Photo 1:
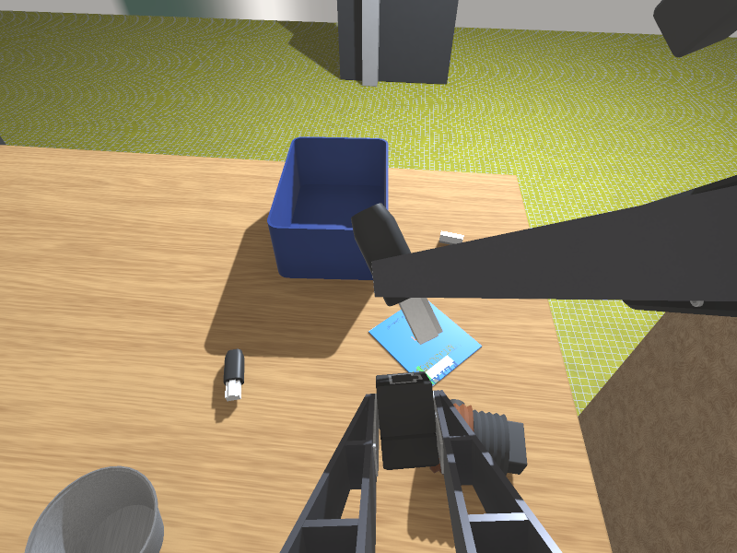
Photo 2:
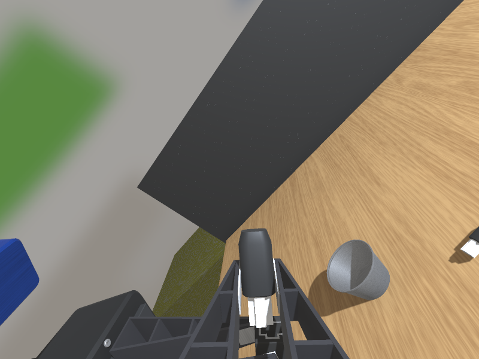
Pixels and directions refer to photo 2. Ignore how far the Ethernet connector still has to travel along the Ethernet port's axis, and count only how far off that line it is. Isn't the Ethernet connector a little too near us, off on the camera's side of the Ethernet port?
Yes
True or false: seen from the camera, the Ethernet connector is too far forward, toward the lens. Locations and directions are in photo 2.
True
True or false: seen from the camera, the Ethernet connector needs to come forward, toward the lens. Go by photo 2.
False
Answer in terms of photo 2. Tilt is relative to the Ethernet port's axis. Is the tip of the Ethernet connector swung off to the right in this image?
Yes.
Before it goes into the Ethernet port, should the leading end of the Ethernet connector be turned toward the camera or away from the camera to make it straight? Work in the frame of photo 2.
away
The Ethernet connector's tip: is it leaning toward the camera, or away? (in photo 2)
toward
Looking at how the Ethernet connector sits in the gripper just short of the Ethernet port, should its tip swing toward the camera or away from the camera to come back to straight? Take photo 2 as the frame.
Its tip should swing 20.5° away from the camera.
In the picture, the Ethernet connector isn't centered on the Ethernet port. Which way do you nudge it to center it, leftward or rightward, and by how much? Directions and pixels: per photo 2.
Rightward, 5 mm
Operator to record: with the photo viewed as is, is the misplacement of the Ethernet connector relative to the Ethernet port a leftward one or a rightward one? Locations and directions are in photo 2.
Leftward
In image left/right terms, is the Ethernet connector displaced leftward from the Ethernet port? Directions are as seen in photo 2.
Yes
